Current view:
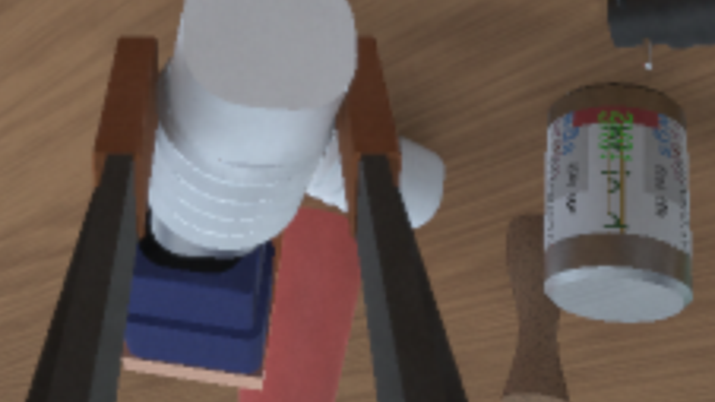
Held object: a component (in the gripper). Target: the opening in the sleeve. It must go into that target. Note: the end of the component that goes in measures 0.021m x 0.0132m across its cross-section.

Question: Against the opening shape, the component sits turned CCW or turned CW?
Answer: CCW

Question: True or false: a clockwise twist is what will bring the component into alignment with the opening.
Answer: True

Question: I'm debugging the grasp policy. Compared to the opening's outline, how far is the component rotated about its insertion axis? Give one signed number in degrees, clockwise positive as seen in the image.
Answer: -9°

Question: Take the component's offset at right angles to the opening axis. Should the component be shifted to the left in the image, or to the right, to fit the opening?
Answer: It should be shifted to the left.

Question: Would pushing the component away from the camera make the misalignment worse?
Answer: No

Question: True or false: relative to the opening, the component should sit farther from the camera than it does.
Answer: True

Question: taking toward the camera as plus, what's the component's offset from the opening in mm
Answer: +1.1 mm

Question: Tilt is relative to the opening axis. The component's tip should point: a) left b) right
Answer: b
